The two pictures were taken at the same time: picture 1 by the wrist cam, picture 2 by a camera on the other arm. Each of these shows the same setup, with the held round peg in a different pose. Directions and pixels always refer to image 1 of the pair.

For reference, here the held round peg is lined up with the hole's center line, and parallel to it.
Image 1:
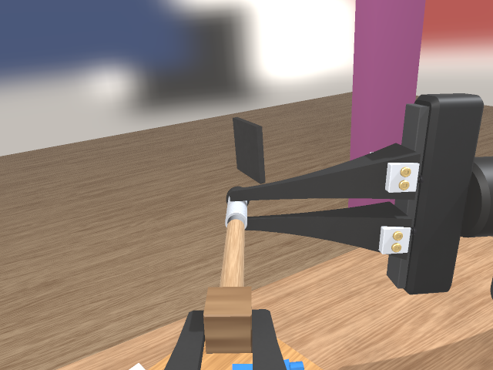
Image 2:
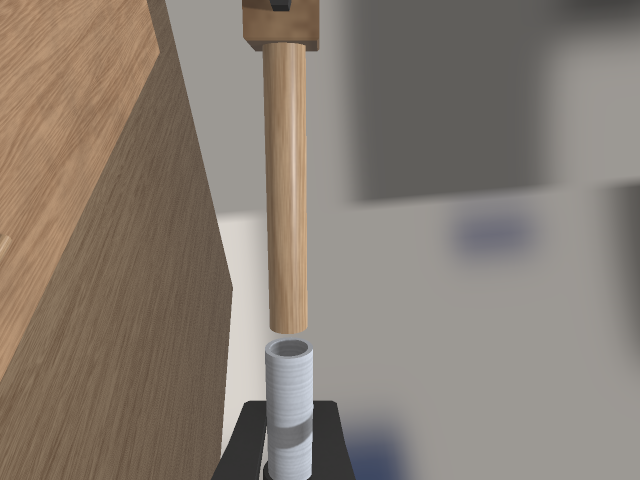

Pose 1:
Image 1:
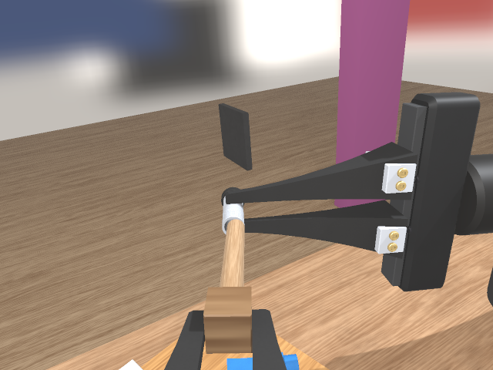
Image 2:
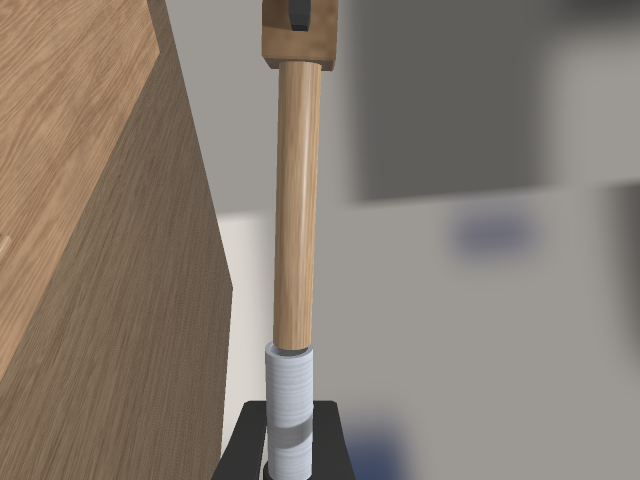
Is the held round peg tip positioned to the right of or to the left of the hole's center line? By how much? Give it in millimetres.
right, 1.4 mm
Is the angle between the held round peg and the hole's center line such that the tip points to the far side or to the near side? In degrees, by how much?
far side, 2 deg
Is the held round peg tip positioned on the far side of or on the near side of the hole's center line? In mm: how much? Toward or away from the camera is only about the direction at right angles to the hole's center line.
near side, 0.9 mm
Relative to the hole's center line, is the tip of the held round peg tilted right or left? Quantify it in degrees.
right, 2 deg
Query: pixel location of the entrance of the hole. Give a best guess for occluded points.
[233, 227]

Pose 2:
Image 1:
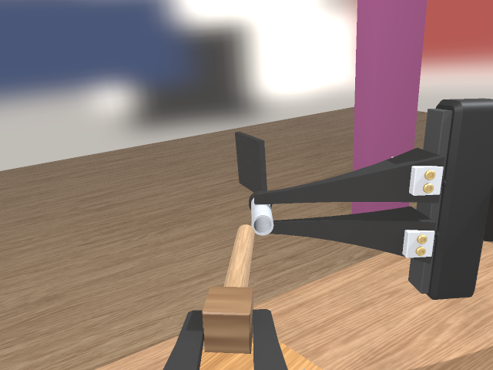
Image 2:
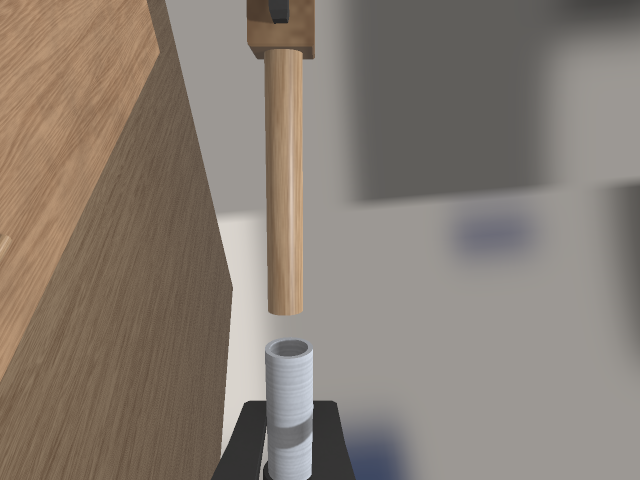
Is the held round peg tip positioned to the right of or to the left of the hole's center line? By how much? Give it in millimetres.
left, 9.5 mm
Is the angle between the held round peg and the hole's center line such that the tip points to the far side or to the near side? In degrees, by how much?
0 deg
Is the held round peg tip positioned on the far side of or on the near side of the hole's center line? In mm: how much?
far side, 1.2 mm
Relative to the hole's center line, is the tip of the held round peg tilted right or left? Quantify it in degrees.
right, 4 deg
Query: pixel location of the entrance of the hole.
[262, 225]

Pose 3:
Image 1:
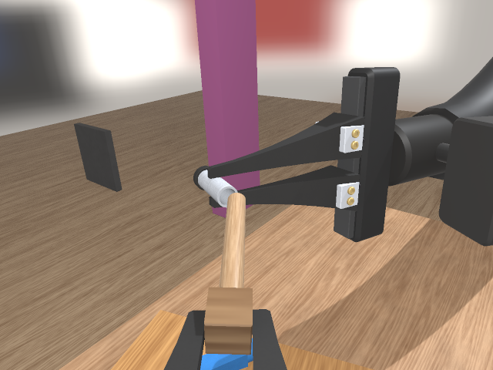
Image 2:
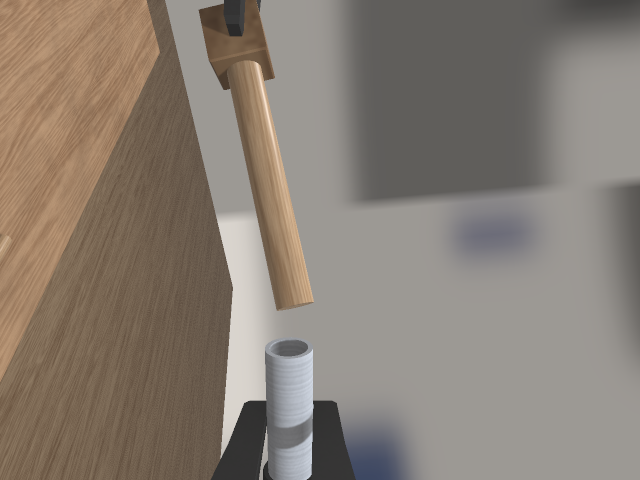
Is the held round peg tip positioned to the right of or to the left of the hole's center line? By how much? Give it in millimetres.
right, 0.5 mm
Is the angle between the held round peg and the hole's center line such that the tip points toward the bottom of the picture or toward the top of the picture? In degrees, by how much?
up, 13 deg
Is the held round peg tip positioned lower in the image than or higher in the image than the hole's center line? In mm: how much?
higher, 1.8 mm
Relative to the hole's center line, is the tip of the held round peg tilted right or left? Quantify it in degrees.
right, 24 deg
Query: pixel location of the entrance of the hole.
[227, 196]
